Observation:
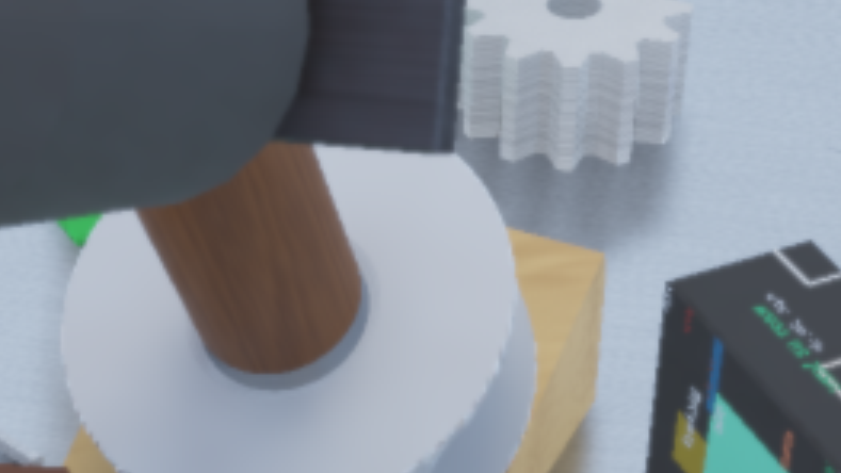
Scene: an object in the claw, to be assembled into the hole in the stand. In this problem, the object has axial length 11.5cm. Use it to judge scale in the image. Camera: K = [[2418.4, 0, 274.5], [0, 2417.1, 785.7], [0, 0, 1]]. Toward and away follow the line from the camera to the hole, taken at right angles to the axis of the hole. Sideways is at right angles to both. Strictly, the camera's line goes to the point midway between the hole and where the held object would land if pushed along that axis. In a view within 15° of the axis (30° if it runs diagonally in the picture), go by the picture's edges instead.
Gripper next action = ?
It's lined up and straight, so slide it straight in.

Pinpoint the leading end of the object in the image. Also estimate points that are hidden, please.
(279, 302)

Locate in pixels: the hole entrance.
(282, 309)

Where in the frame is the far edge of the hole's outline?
(252, 242)

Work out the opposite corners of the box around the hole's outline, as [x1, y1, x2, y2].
[198, 233, 368, 387]

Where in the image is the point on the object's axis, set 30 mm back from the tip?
(234, 201)

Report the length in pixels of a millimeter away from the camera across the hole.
5.3

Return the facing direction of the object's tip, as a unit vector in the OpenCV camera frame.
[0.22, 0.32, 0.92]

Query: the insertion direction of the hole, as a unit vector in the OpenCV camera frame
[0.23, 0.32, 0.92]

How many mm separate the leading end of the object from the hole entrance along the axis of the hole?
2.2 mm

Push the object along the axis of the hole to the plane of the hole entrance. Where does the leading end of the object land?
(282, 309)
